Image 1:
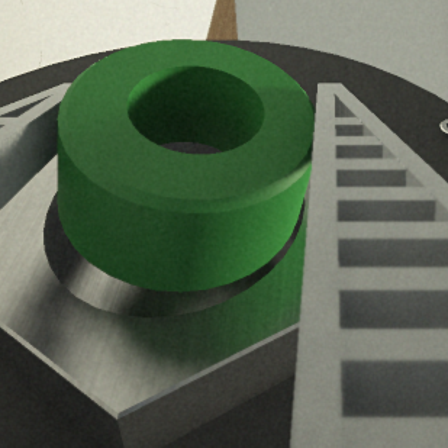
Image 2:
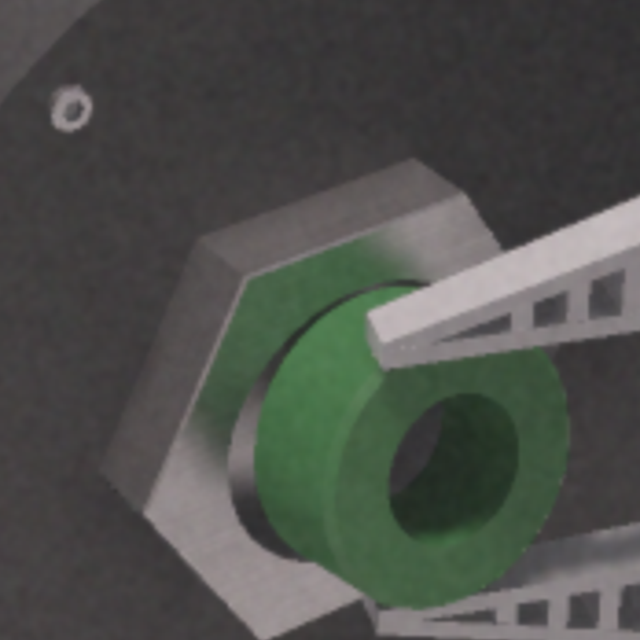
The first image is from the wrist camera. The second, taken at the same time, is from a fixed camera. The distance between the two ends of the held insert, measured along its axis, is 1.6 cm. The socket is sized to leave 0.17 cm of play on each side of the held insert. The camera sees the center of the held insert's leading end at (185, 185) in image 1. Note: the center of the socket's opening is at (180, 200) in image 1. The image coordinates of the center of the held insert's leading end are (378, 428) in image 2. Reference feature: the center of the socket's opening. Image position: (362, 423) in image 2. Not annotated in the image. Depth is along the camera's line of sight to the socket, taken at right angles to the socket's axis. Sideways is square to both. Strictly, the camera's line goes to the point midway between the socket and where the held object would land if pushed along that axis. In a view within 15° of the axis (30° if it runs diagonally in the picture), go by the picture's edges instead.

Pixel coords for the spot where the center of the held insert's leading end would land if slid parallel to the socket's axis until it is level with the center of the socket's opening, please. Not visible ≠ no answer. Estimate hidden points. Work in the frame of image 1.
(187, 200)
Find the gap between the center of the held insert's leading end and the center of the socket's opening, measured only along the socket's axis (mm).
3.5 mm
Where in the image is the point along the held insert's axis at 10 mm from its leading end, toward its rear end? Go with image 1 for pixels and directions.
(192, 138)
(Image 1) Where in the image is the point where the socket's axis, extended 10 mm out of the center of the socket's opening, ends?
(175, 154)
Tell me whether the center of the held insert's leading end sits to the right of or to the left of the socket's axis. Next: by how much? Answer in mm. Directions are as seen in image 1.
right, 1.1 mm
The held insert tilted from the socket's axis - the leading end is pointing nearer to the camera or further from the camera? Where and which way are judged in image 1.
further
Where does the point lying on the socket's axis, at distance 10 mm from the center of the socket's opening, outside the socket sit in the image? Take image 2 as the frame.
(408, 460)
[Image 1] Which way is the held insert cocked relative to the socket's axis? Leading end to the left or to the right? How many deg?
left, 10 degrees
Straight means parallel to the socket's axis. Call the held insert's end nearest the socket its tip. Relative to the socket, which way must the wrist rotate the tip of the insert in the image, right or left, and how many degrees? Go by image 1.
Right, 10 degrees
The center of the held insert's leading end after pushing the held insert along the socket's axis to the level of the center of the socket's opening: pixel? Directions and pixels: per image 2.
(363, 415)
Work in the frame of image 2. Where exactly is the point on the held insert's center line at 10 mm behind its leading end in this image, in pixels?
(424, 453)
